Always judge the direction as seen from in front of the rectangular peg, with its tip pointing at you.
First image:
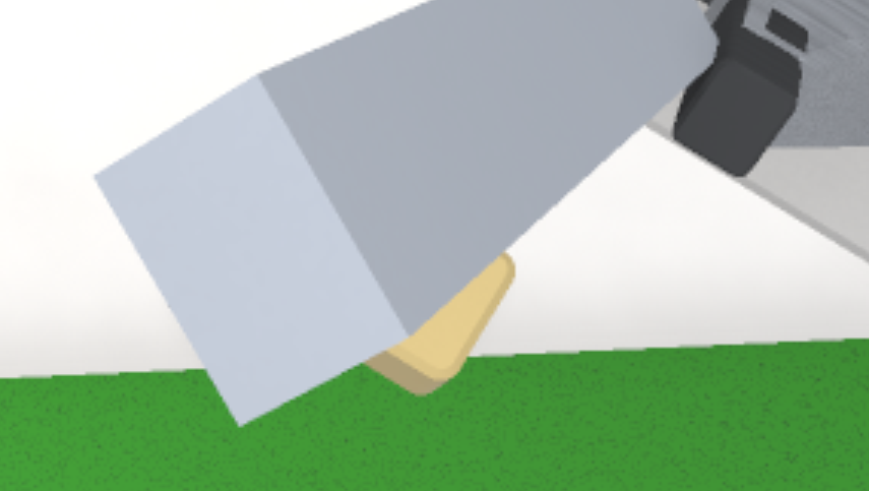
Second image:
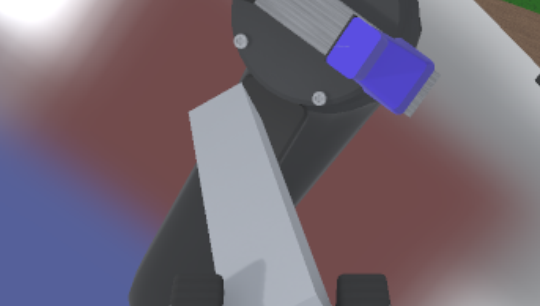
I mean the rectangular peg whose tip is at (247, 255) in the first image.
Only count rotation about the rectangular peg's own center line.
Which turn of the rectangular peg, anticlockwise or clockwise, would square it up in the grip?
anticlockwise
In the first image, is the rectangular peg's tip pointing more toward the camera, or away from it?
toward
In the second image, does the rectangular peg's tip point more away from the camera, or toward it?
away
